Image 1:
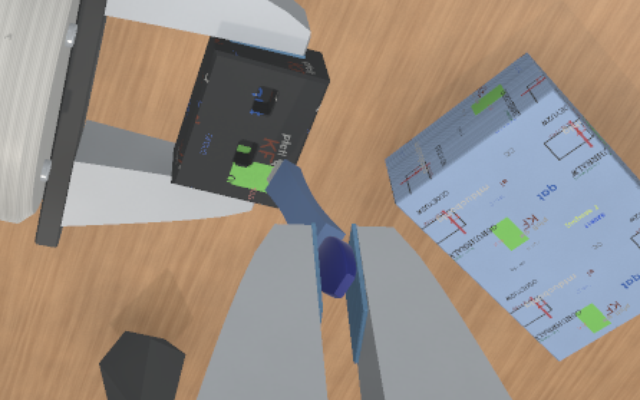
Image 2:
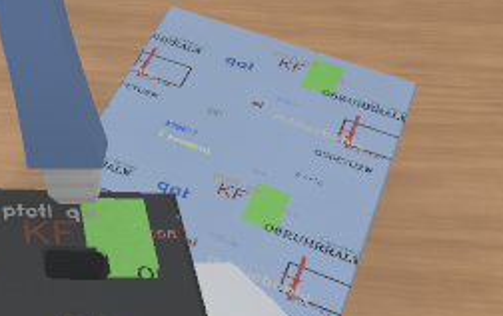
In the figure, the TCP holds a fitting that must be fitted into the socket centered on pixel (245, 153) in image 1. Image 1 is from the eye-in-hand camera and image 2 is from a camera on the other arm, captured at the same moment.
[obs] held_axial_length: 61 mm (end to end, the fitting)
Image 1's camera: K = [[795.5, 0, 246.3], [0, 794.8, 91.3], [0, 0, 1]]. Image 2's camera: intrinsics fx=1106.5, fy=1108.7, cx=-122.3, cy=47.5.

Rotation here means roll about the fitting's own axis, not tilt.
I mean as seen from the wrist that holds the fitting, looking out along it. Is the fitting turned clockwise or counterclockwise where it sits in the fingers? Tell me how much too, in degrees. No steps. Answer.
30° clockwise
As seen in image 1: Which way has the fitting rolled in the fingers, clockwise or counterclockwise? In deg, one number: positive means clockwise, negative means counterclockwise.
30
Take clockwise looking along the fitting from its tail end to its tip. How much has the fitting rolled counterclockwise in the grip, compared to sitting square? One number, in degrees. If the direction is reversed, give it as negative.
-30
